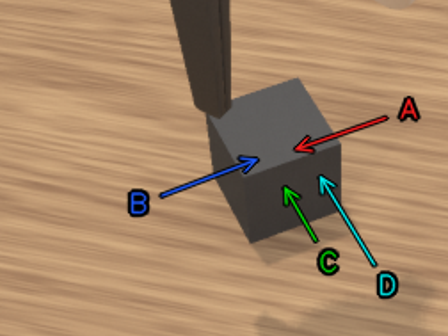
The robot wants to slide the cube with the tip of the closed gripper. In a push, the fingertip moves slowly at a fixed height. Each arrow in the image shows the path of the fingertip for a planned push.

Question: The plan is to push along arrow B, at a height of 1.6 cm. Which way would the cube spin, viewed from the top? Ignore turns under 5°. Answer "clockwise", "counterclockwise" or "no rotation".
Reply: clockwise
